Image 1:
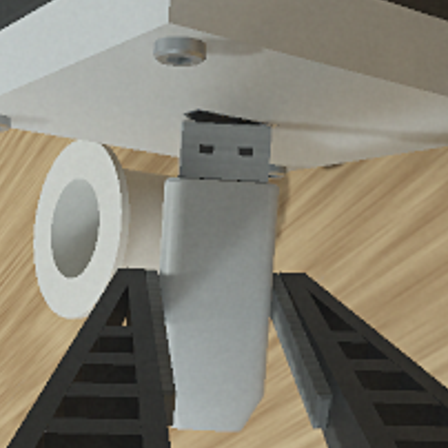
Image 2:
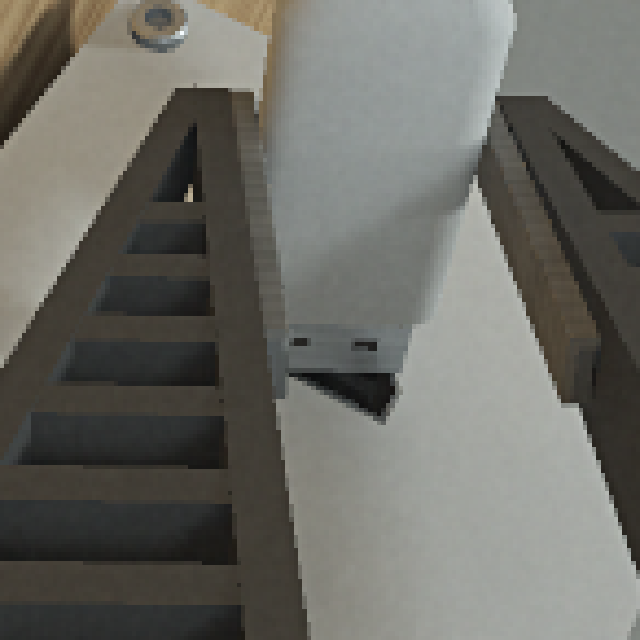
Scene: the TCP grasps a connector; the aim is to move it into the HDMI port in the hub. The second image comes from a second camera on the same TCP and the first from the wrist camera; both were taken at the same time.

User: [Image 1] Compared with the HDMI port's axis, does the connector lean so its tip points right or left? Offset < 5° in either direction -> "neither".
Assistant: neither
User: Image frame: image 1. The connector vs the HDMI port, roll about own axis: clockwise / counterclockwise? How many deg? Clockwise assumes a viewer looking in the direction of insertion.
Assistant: Counterclockwise, 29°
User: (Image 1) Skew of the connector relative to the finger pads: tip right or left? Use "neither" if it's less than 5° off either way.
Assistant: neither
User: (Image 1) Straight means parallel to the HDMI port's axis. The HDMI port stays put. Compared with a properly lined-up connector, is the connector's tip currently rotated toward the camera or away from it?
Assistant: The tip is rotated 8° toward the camera.
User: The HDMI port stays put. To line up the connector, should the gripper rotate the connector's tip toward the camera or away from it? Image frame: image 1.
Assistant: Rotate the tip 8° away from the camera.
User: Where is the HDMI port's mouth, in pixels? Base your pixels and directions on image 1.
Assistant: (227, 120)
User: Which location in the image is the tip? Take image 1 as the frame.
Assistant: (225, 123)
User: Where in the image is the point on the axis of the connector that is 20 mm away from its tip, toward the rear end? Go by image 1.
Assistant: (217, 249)
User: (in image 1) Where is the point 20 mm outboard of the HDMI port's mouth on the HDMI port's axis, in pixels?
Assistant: (220, 246)
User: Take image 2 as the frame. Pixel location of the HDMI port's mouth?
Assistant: (320, 358)
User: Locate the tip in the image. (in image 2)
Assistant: (322, 353)
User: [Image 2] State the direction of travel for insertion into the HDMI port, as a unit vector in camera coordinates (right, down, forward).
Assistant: [-0.08, 0.62, 0.78]
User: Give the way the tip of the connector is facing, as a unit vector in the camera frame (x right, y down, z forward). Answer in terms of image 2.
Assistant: [-0.08, 0.72, 0.69]
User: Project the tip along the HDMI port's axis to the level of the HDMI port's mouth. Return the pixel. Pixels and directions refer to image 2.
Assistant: (321, 355)
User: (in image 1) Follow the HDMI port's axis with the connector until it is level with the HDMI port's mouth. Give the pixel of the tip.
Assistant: (225, 121)
